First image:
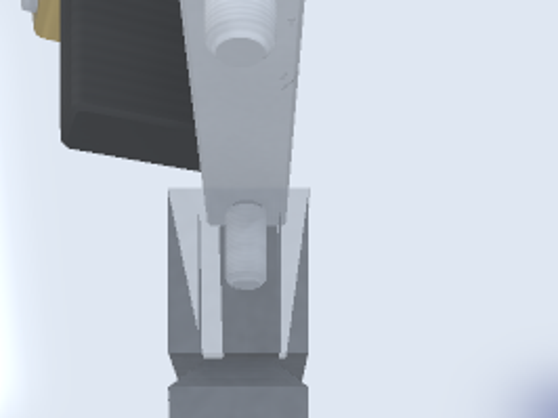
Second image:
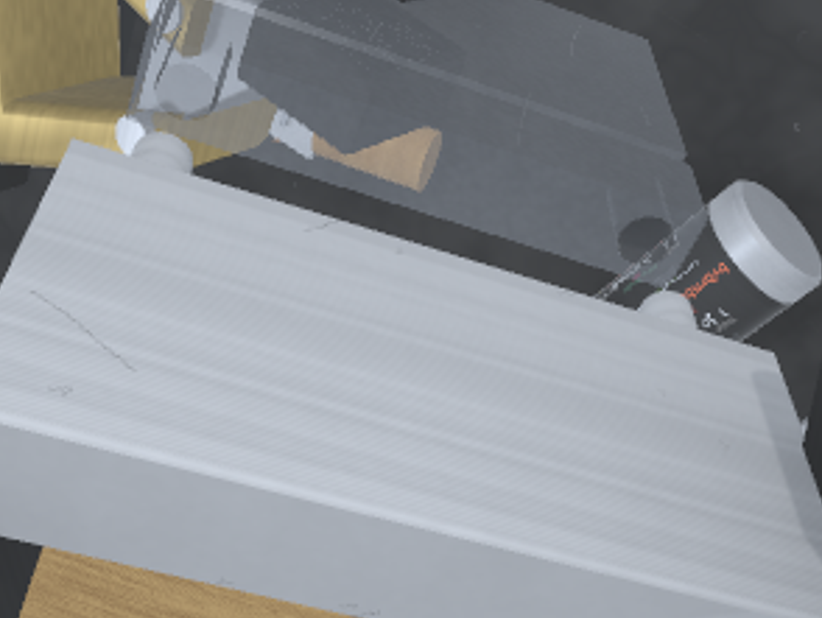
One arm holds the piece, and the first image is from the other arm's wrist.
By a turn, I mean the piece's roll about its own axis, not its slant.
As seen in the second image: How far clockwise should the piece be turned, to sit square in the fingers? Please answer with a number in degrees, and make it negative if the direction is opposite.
-21
